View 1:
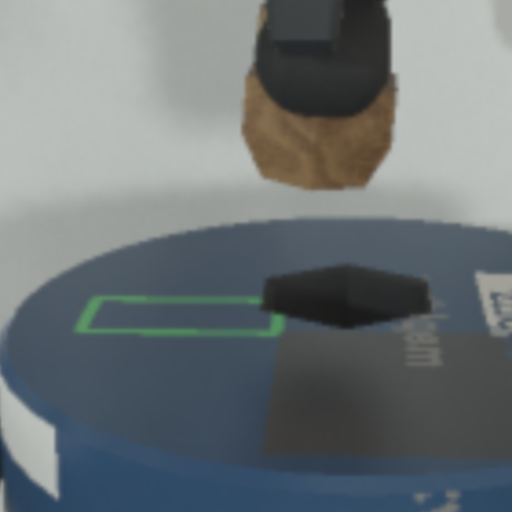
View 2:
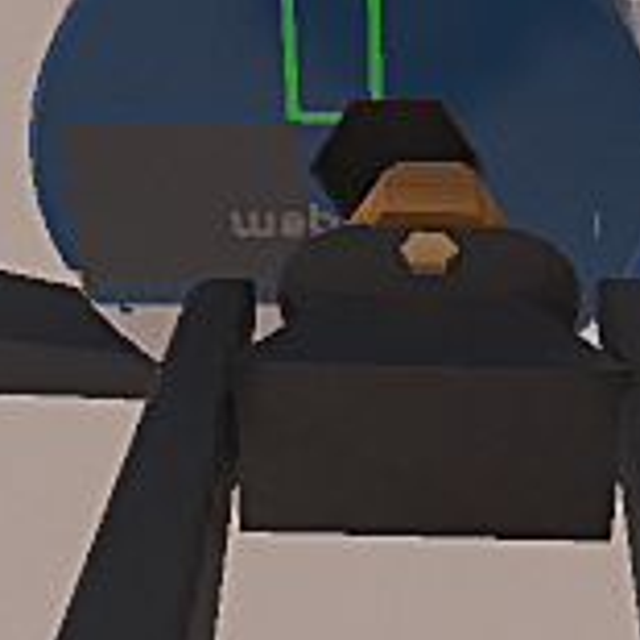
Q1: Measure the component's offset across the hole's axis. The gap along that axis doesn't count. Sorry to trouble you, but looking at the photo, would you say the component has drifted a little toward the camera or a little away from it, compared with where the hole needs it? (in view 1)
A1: away
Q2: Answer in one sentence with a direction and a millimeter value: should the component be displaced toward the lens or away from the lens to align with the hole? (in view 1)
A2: It should be displaced 3.6 mm toward the lens.
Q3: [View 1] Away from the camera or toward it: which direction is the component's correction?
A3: Toward the camera.
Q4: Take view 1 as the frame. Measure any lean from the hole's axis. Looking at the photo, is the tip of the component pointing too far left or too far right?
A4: It's pointing too far left.
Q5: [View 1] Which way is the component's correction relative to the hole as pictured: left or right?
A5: Right
